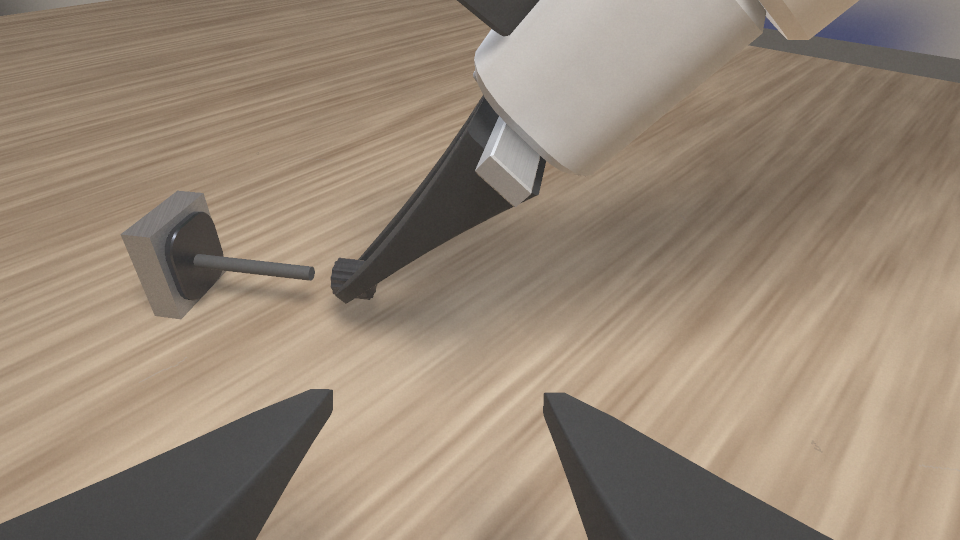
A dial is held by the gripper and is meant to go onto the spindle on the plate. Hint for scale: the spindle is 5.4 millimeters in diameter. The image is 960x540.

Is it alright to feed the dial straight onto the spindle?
Yes. It's lined up and straight, so slide it straight on.
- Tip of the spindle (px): (311, 273)
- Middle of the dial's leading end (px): (338, 276)
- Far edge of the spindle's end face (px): (314, 274)
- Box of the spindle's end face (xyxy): [308, 266, 314, 280]
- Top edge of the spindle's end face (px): (312, 266)
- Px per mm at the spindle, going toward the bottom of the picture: 2.7
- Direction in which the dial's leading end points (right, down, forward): [-0.98, -0.11, 0.15]
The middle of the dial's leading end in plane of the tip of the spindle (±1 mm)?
No
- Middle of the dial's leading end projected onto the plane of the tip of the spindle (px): (311, 273)
